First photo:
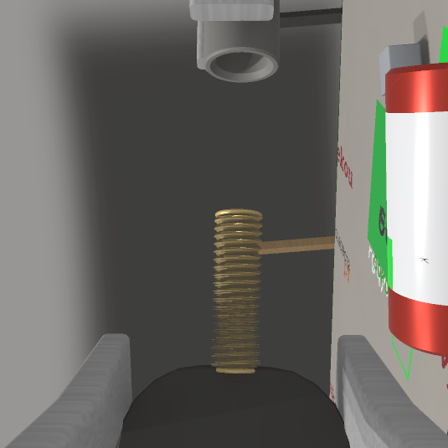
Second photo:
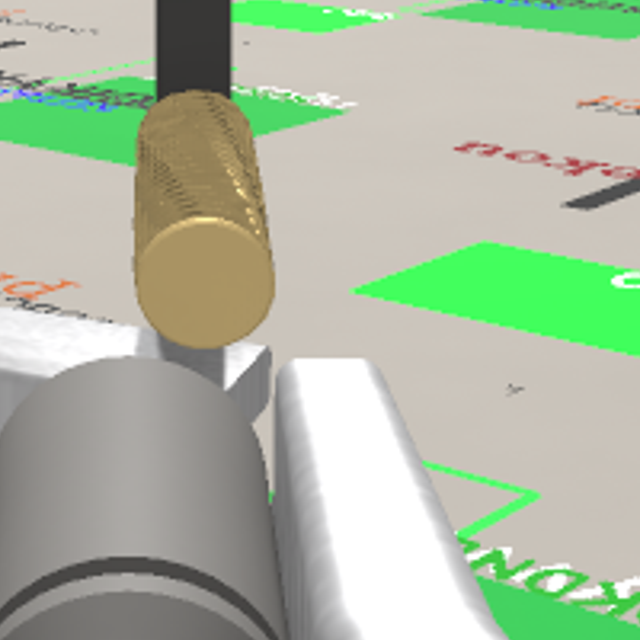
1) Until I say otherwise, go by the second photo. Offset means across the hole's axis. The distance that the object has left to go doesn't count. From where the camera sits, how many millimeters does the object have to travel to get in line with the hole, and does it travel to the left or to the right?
5.3 mm, to the left
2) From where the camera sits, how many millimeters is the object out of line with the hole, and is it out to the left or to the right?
5.3 mm, to the right
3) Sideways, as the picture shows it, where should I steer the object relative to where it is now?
Further left
